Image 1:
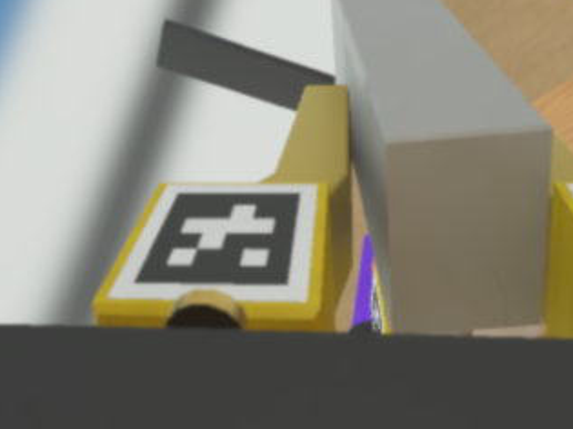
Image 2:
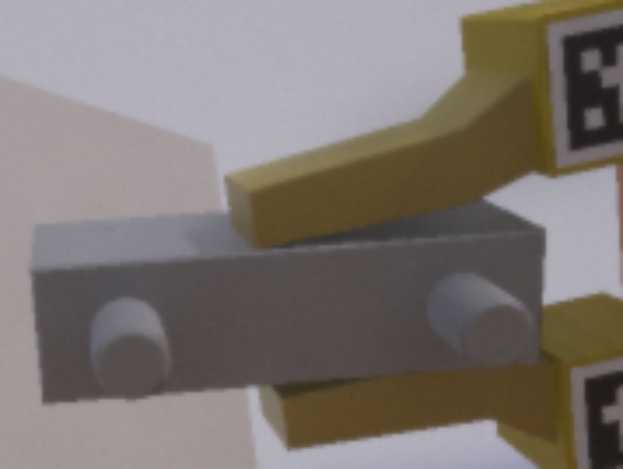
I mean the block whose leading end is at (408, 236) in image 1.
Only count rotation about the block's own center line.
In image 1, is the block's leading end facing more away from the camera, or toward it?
Away
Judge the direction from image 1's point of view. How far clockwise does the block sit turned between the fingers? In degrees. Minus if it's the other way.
-7
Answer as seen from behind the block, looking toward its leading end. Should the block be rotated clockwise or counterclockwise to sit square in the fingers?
Clockwise
